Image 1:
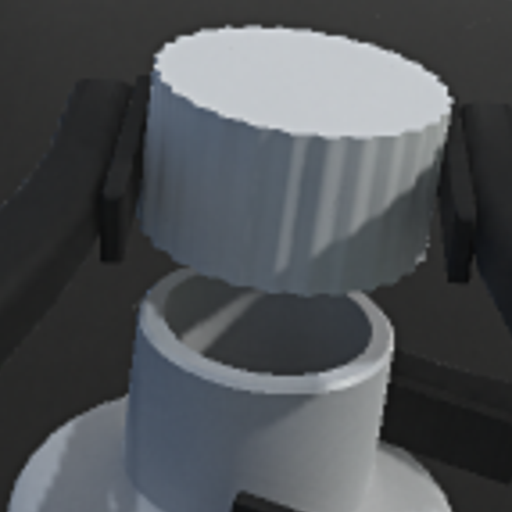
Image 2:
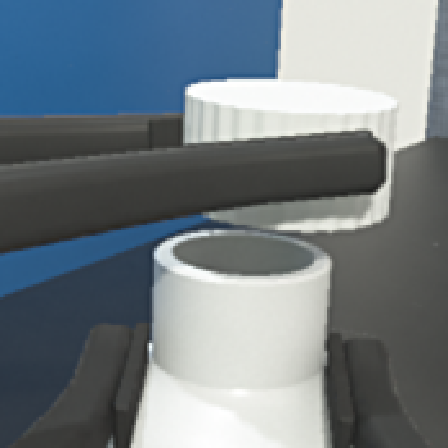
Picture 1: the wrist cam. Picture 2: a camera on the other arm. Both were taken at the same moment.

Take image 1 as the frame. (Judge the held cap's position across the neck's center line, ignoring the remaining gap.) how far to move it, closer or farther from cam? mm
closer, 6 mm
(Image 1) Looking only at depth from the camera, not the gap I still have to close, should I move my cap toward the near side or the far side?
Toward the near side.
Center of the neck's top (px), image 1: (268, 317)
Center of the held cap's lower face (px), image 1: (282, 222)
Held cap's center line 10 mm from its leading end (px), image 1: (294, 140)
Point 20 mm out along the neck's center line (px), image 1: (292, 149)
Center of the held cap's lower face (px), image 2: (284, 203)
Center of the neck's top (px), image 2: (243, 253)
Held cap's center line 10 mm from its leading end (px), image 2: (288, 142)
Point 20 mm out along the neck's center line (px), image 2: (250, 132)
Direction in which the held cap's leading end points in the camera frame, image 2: [-0.05, 0.97, 0.23]
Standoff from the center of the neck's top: 8 mm
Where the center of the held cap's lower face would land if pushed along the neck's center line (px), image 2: (281, 253)
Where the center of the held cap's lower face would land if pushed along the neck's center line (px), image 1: (272, 290)
